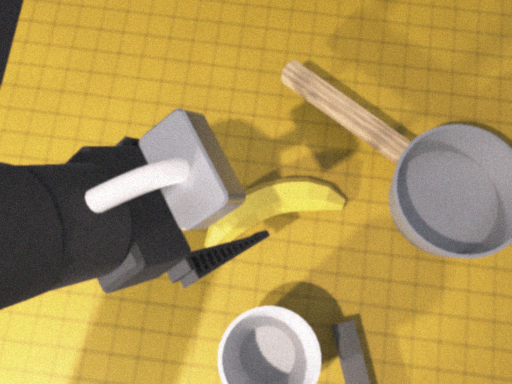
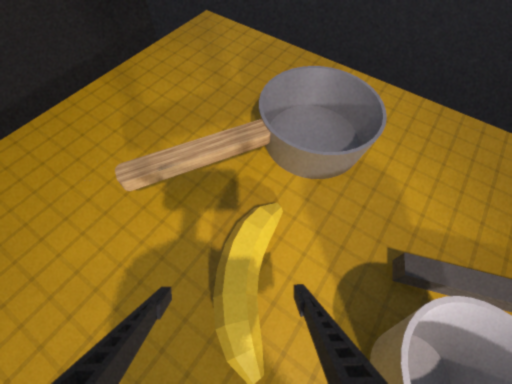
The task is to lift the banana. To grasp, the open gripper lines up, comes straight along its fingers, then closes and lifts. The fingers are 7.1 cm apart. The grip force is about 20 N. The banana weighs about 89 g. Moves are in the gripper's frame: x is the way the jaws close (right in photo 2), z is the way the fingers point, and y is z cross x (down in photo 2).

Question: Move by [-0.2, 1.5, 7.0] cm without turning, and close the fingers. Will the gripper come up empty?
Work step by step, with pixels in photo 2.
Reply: Open fingertips: [194, 272] and [277, 271]
Their height above the table: 1.3 cm
Way in: clear.
The fingers overlap it by 2.4 cm from their tips.
Width at the pads: 3.7 cm
Once gripped, the pads press on it about 15° from head-on.
Weight: about 89 g
Center of mass: [245, 273]
The pads can hold that.
Answer: No
